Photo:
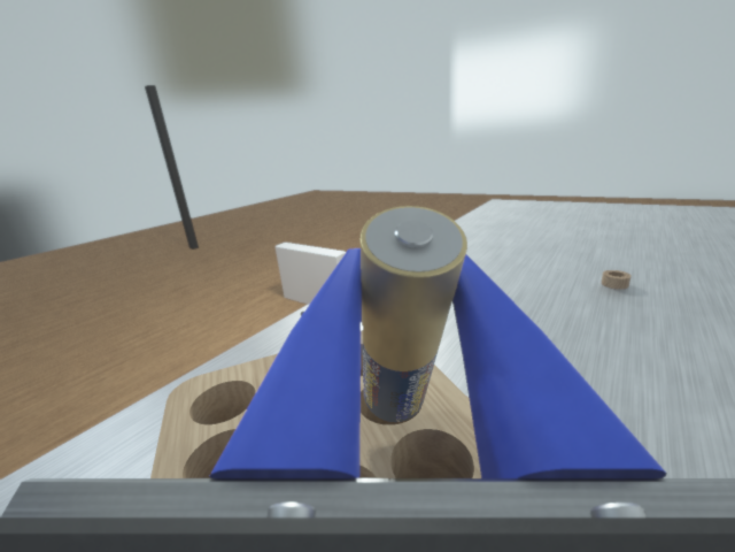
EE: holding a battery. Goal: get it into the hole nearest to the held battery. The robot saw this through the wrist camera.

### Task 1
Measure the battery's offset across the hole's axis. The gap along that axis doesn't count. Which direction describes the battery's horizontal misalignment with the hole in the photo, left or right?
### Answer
Right

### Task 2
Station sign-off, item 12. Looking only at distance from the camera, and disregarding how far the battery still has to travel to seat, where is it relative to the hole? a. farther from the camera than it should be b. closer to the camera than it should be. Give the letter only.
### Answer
b

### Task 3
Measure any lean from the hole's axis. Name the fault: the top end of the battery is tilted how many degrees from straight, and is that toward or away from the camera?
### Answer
25 degrees toward the camera

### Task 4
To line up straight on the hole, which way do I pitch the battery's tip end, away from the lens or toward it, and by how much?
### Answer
Toward the lens, 25°

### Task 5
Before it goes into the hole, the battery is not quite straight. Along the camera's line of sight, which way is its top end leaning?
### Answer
Toward the camera

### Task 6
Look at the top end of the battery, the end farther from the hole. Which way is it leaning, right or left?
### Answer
Right

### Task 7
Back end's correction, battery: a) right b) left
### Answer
b
